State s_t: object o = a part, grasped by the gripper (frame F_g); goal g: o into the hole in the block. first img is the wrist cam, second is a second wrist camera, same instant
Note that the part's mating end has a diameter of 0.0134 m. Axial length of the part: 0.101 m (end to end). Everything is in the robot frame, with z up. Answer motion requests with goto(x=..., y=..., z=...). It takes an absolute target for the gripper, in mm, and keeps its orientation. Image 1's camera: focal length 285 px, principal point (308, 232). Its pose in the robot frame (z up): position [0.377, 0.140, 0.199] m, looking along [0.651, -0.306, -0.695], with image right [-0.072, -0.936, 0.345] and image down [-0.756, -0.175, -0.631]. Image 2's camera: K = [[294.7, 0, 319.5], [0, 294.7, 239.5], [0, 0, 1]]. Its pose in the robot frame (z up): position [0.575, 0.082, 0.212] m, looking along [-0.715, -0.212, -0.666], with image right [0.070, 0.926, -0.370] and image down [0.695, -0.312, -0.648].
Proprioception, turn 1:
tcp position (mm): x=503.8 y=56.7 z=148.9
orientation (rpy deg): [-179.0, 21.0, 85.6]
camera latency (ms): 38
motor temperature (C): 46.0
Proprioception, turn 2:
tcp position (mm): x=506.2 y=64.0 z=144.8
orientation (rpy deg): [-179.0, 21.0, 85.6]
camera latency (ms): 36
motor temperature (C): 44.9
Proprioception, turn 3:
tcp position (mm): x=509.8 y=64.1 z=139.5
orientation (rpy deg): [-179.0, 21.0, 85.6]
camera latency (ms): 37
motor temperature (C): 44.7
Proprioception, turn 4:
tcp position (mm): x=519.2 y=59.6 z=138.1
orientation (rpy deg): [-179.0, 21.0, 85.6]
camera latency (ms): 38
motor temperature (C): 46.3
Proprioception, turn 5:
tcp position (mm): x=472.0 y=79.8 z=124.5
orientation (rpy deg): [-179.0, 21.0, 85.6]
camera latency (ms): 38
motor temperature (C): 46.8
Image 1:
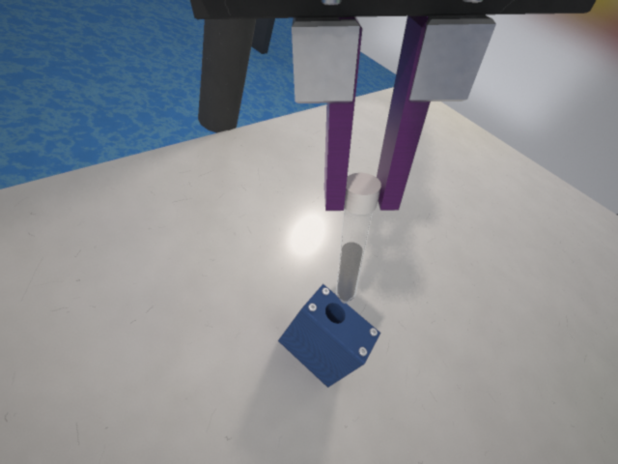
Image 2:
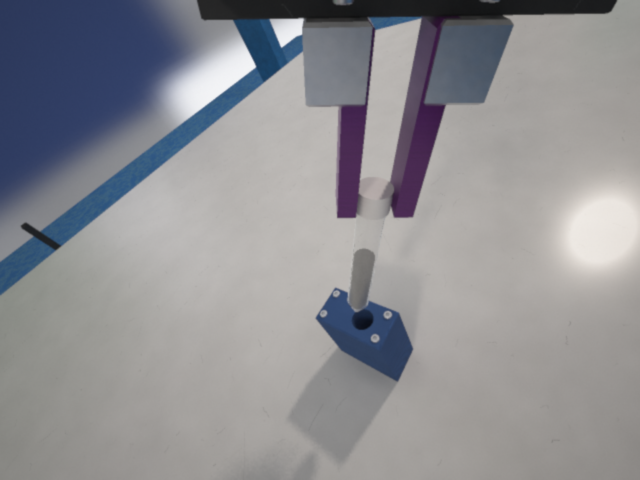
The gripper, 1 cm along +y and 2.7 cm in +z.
goto(x=472.0, y=89.8, z=151.5)
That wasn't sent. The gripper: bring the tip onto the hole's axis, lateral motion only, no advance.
goto(x=470.8, y=79.7, z=124.5)
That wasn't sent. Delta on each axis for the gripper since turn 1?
x=-31.8 y=23.1 z=-24.4
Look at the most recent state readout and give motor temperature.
46.8 C
